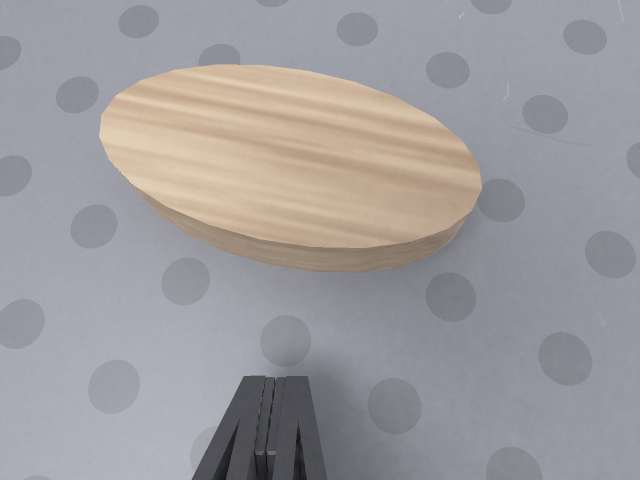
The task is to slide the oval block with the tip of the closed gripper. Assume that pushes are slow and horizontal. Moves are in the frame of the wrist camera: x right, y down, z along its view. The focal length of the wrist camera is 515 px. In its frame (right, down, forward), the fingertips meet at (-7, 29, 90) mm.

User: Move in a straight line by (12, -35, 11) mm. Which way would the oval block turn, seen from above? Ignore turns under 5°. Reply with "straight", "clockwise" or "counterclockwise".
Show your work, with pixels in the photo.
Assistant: The push goes from (278, 404) to (346, 209).
In the photo, it goes mostly up.
The center of mass is at (288, 169).
The push's line passes right of the center of mass.
Pushing up, right of the center of mass, turns it counterclockwise.
Answer: counterclockwise
